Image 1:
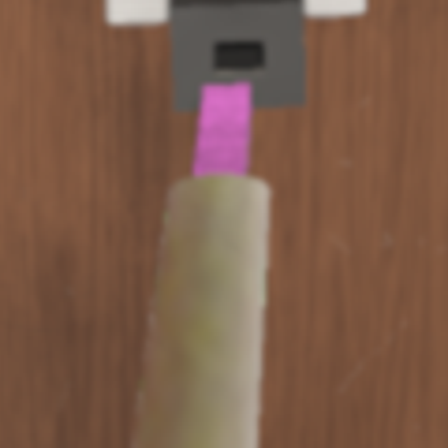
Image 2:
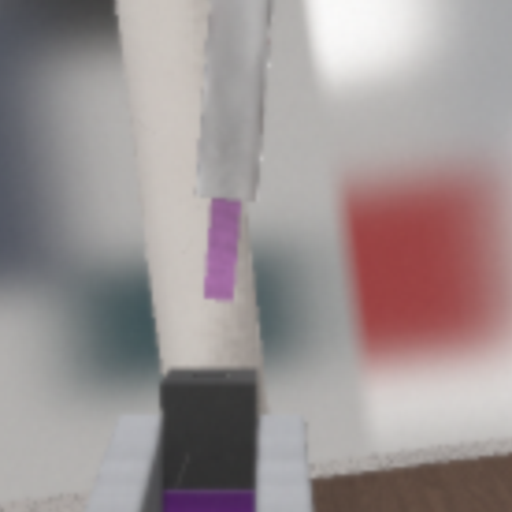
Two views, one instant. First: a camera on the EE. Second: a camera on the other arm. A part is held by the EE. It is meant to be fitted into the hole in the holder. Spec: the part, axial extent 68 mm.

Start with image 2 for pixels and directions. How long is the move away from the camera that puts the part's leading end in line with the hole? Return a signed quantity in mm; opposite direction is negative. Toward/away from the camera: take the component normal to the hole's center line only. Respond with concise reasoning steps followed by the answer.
Image 2: leading end at (218, 299), hole at (211, 375)
Image 1: leading end at (228, 97), hole at (238, 57)
Let g be the gap along the axis, d the offset away from image 2's camera, and s the offset to the right in image 2
s ≈ 1.0 mm
In image 2 it looks 10.2 mm out along the axis: 0.98 g + 0.18 d = 10.2
In image 1 it looks 3.4 mm out along the axis: 0.53 g + 0.85 d + 0.04 s = 3.4
Solving: g = 10.9 mm, d = -2.9 mm
Answer: 2.9
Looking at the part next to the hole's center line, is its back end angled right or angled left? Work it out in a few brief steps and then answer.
Leading end at (218, 299)
30 mm back along its center line: (235, 76)
If it were straight, that would be at (217, 75)
The difference has a component of 17.9 px right
At about 7.45 px/mm, that's 17.9 / 7.45 = 2.4 mm
Its back end leans asin(2.4 / 30) = 5° that way, so its leading end points left
Answer: right
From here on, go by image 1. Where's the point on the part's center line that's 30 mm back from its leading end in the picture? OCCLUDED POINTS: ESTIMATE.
(204, 334)
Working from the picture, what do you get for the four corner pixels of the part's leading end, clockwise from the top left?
(204, 85), (249, 83), (251, 109), (206, 110)
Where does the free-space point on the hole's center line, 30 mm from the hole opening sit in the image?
(249, 264)
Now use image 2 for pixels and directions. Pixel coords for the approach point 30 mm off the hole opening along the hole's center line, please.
(210, 158)
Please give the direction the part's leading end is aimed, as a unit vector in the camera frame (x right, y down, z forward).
[-0.08, 0.99, 0.07]
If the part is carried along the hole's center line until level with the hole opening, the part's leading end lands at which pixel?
(218, 378)
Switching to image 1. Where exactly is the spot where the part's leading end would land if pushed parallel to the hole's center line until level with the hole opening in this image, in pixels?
(225, 32)
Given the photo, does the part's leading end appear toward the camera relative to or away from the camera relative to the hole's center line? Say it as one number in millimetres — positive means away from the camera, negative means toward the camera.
-2.8
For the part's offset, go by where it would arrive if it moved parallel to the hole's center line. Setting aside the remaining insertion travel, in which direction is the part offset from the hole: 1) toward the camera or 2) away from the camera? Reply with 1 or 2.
1
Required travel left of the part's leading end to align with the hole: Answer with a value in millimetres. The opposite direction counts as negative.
-1.2
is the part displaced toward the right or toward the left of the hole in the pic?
toward the left
